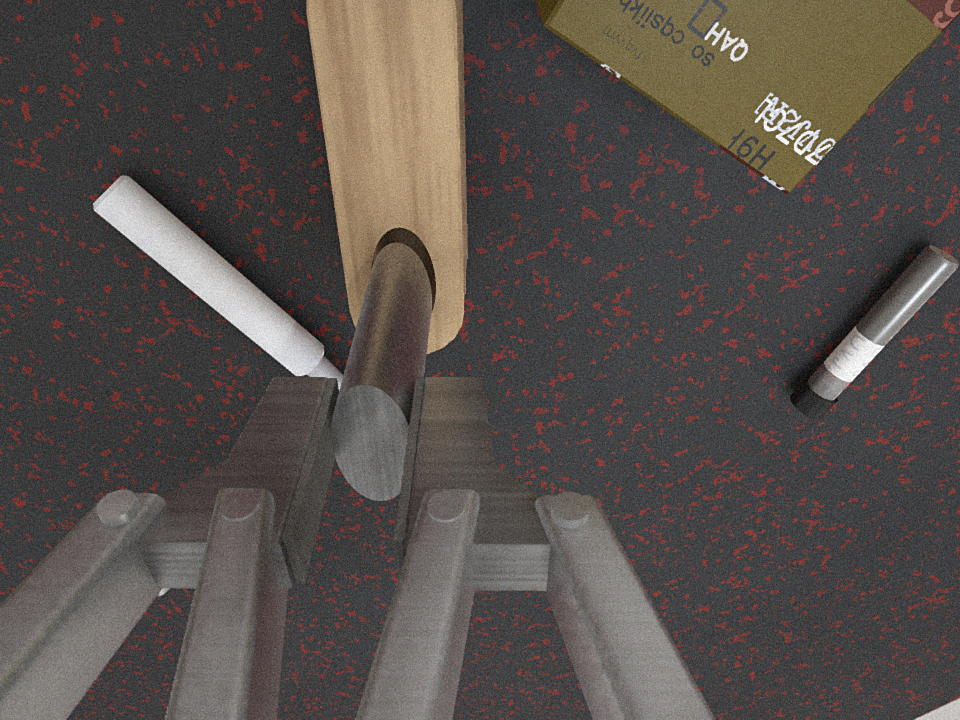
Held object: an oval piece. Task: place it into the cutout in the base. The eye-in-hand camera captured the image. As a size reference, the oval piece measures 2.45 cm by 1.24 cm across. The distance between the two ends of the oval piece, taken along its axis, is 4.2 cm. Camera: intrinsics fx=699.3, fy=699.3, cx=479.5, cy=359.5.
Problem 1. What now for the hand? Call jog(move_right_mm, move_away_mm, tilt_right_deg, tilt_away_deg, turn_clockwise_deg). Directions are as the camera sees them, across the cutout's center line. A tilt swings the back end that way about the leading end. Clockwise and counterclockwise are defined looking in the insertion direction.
jog(0.0, 0.0, 0, 0, 0)

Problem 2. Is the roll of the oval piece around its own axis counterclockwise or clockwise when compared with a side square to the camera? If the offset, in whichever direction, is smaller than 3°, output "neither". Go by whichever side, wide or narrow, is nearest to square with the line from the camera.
Counterclockwise
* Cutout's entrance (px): (403, 283)
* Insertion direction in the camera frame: [0.01, -0.61, 0.79]
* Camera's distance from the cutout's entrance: 14.6 cm
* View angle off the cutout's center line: 32°
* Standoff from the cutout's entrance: 5 mm
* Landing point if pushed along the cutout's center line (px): (403, 283)
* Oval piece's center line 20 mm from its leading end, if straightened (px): (389, 357)
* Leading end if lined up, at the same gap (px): (401, 297)
